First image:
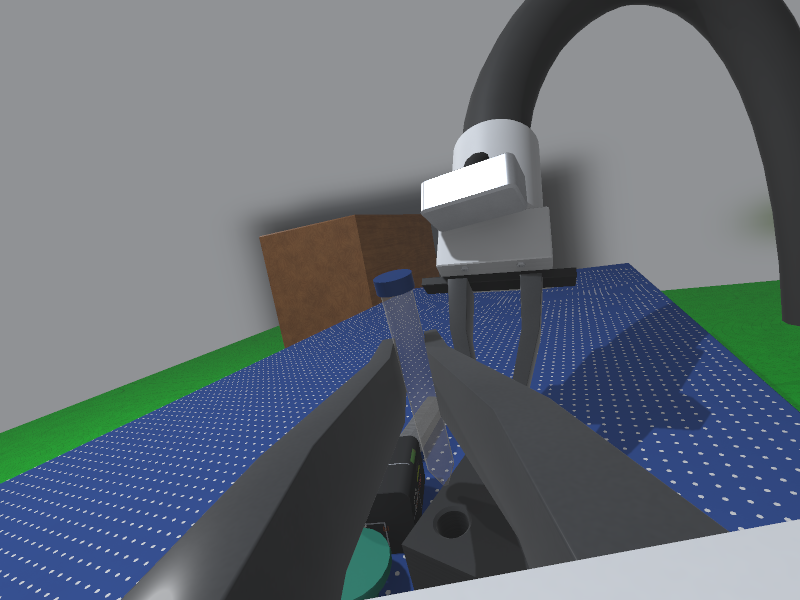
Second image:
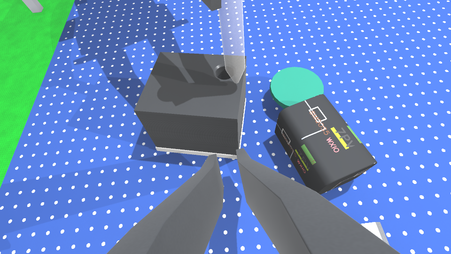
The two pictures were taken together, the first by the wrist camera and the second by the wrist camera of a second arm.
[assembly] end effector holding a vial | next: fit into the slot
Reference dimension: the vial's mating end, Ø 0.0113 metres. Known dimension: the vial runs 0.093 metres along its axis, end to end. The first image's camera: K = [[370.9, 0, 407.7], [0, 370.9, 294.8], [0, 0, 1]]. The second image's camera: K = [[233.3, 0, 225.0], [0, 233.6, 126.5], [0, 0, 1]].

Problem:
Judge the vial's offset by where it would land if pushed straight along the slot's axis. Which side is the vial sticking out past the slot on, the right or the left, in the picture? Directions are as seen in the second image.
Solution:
right
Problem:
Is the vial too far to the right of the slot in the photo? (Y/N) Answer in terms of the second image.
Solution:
Y
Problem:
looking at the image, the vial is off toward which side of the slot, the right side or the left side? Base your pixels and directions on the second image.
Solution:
the right side
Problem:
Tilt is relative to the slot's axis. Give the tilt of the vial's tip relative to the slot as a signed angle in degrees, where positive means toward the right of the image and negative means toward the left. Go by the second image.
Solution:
+2.3°
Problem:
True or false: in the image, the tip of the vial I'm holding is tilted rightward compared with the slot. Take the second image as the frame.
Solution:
True
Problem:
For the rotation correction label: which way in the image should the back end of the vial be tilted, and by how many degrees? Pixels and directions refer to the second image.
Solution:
Right, 2.3°
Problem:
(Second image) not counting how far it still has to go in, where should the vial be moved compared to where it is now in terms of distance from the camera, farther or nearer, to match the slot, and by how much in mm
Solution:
farther, 14.1 mm
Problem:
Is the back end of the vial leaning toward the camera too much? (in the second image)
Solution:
No
